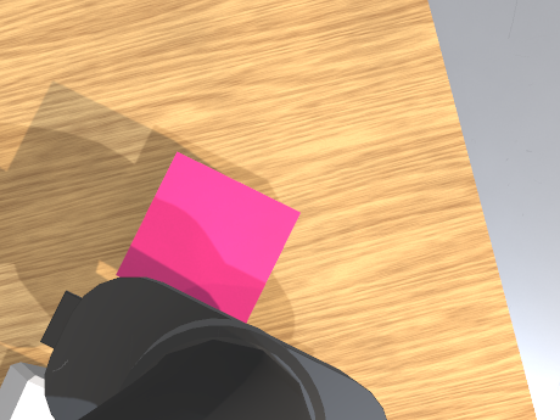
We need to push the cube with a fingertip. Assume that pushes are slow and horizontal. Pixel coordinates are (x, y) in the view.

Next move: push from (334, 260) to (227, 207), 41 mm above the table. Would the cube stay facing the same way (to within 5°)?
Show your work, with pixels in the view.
In the view, it goes mostly left.
The center of mass is at (208, 245).
The push's line passes above the center of mass.
Pushing left, above the center of mass, turns it counterclockwise.
Answer: No
